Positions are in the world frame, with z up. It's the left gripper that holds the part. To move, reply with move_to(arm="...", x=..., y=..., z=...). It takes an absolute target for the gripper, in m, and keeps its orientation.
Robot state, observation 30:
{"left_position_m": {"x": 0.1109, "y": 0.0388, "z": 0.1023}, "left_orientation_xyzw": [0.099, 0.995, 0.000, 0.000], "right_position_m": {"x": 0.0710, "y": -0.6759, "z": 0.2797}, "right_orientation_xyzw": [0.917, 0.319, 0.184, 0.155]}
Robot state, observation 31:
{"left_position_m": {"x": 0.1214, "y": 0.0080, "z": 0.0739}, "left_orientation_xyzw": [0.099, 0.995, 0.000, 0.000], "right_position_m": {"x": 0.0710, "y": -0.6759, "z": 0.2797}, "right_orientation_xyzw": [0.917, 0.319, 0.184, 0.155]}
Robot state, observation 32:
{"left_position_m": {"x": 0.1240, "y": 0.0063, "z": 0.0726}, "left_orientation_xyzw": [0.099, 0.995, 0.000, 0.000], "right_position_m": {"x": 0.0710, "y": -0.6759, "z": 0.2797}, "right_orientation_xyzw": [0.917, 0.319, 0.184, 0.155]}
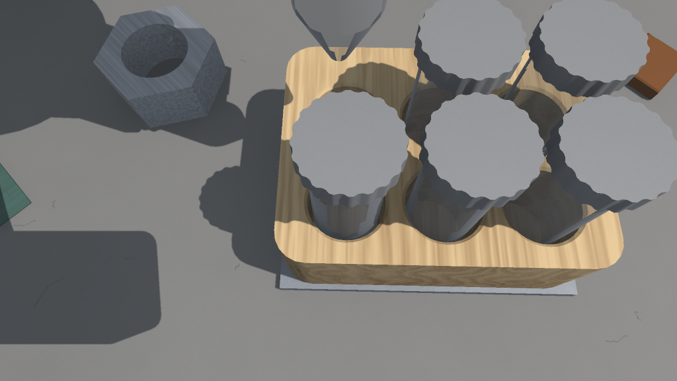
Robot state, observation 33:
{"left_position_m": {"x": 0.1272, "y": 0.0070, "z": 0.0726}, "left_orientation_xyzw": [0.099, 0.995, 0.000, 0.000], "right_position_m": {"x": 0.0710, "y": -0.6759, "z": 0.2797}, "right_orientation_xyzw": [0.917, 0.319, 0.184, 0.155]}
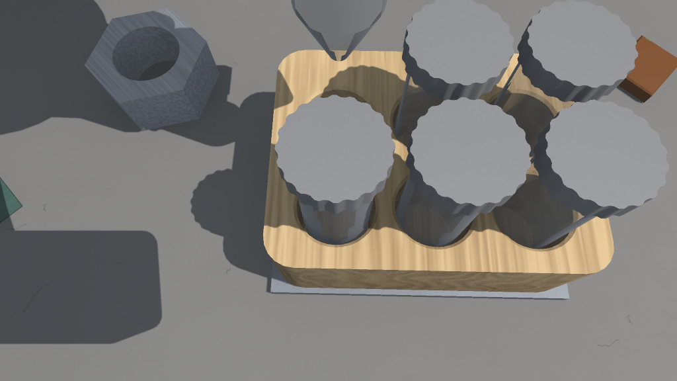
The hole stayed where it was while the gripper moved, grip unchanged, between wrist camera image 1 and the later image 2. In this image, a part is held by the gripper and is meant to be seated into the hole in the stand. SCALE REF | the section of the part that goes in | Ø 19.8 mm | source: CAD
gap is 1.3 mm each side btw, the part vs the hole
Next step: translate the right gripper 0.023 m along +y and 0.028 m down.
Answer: move_to(arm="right", x=0.0710, y=-0.6529, z=0.2517)
